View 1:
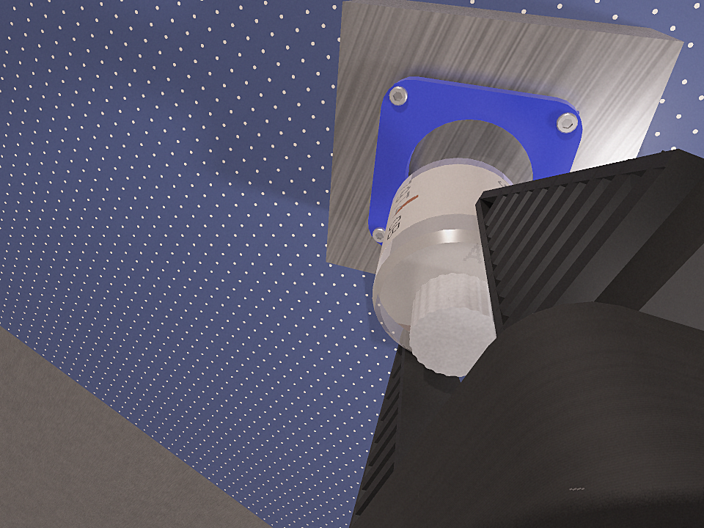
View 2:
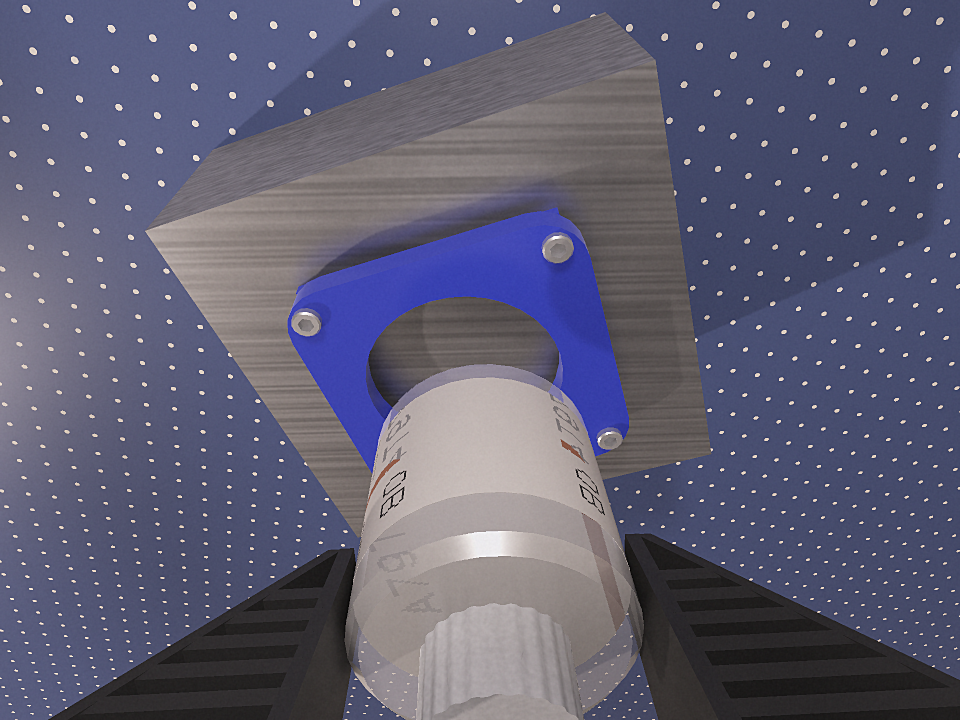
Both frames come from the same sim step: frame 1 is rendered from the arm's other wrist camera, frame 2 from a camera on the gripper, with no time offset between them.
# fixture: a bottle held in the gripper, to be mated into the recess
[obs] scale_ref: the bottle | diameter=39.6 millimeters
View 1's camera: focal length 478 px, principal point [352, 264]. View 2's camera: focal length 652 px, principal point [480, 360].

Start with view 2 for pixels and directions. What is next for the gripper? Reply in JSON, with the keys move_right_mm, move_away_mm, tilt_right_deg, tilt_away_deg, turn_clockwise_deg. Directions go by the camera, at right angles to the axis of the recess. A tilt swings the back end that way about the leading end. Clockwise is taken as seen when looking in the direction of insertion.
{"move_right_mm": -3.2, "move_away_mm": 0.4, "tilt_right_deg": 0, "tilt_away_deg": 9, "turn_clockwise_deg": 0}
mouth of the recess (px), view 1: [466, 182]
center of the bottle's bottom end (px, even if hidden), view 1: [454, 216]
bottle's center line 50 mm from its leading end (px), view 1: [456, 322]
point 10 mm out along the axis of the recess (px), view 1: [462, 193]
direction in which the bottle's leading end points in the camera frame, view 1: [0.17, -0.55, 0.82]
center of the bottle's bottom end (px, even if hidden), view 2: [483, 449]
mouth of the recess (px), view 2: [464, 380]
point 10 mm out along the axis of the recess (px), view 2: [465, 411]
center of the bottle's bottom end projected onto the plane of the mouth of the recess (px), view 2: [479, 378]
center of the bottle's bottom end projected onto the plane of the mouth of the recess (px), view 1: [462, 191]
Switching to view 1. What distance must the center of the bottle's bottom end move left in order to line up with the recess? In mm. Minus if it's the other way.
-0.3
